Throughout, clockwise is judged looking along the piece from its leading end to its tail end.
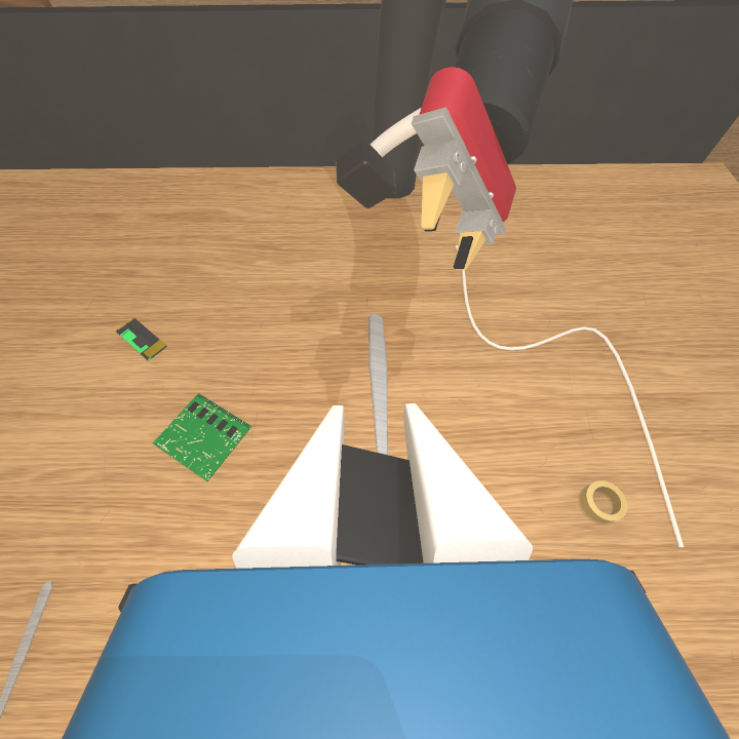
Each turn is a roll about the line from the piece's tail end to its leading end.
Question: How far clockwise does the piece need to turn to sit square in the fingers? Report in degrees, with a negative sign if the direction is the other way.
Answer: +20
